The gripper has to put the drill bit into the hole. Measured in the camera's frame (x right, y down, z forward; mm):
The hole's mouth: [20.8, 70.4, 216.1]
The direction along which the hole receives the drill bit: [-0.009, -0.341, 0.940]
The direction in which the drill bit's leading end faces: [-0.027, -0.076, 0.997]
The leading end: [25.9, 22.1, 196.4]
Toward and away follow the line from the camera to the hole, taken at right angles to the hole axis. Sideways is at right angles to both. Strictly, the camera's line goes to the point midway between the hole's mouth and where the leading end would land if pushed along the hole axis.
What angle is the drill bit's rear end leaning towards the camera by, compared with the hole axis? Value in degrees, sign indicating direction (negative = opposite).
15
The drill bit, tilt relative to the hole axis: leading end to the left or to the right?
left
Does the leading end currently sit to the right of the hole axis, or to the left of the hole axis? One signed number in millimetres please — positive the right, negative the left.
16.1
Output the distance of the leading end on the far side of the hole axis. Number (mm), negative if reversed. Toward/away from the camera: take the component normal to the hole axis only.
-49.8
